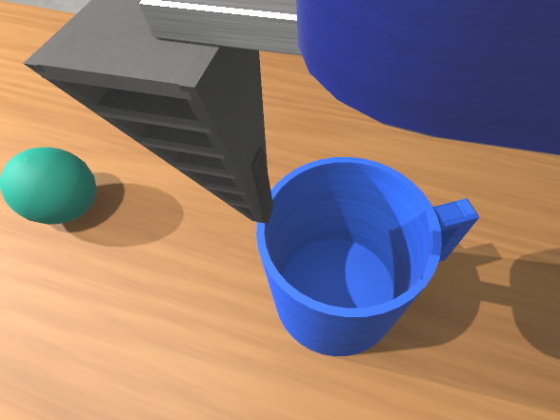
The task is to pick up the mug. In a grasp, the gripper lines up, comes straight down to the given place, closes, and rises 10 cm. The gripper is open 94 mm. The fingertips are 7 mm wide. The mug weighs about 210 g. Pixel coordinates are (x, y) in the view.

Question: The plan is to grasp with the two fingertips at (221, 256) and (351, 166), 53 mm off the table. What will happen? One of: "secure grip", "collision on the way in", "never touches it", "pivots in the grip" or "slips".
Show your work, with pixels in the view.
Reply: Way in: clear.
The fingers overlap it by 31 mm from their tips.
They meet a corner or a slope.
That's too steep for friction to hold.
Answer: slips
